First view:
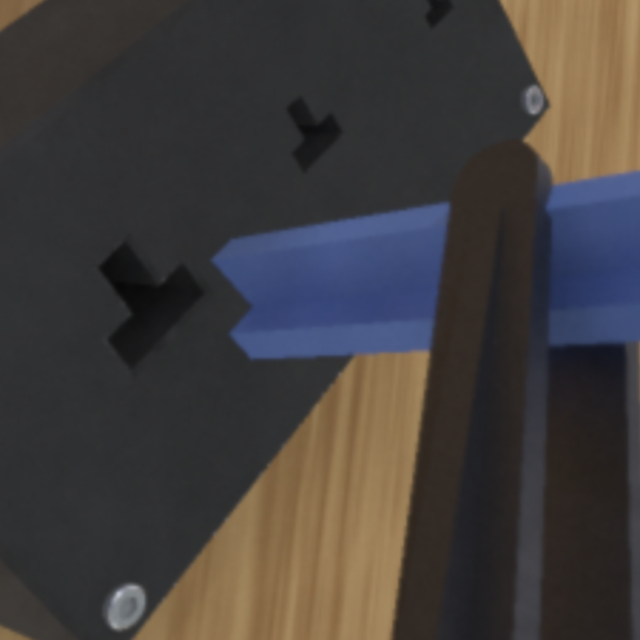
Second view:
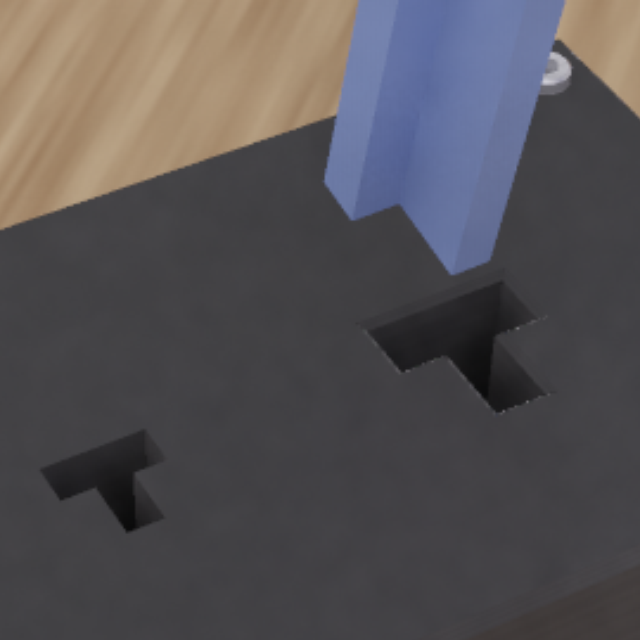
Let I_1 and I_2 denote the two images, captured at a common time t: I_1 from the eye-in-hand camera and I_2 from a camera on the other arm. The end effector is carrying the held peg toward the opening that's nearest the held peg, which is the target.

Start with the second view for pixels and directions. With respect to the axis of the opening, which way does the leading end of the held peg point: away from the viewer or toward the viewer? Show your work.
If it were straight, the held peg would be seen about 50° from end-on
It's seen about 42° from end-on
Its tail end leans 50 - 42 = 8° toward the viewer, so its leading end points away from the viewer
Answer: Away
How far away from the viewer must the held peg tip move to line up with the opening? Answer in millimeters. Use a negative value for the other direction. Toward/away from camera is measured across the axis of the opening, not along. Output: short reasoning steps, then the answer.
The second view: leading end at (429, 212), opening at (478, 348)
The first view: leading end at (253, 285), opening at (144, 293)
Let g be the gap along the axis, d the offset away from the second view's camera, and s the offset to the right in the second view
s ≈ -4.8 mm
In the second view it looks 10.1 mm out along the axis: 0.73 g + 0.68 d + 0.01 s = 10.1
In the first view it looks -2.4 mm across the axis (down is positive): 0.96 d + 0.27 s = -2.4
Solving: g = 15.0 mm, d = -1.2 mm
Answer: 1.2
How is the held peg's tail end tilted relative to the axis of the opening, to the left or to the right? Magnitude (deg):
Right, 7 degrees
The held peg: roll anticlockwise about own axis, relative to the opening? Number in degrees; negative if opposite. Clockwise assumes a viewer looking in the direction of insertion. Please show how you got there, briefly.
Across its leading end, its midline runs from (363, 237) to (495, 187)
Matched to the opening, that would run from (362, 236) to (495, 189)
So it's rolled about 1° anticlockwise
Answer: 1
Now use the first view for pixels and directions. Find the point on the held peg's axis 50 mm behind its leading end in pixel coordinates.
(541, 251)
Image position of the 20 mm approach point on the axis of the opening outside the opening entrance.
(248, 305)
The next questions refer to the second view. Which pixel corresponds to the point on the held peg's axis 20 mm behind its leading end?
(476, 26)
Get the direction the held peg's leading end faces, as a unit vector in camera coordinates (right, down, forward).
[-0.11, 0.50, 0.86]
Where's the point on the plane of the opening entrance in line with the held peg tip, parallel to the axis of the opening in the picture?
(418, 352)
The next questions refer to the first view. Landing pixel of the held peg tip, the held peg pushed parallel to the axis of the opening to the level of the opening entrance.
(177, 278)
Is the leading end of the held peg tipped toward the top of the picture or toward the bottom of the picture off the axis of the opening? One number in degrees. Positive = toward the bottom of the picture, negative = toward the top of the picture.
7
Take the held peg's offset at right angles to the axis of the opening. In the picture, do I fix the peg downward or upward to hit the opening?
Fix it downward in the picture.
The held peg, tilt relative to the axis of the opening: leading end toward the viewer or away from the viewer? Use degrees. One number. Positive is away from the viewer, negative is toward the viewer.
9
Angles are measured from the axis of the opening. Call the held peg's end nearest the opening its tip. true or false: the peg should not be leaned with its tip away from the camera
true
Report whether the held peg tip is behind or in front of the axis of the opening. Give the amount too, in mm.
Behind, 4.4 mm
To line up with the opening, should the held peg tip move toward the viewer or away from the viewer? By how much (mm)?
Toward, 4.4 mm
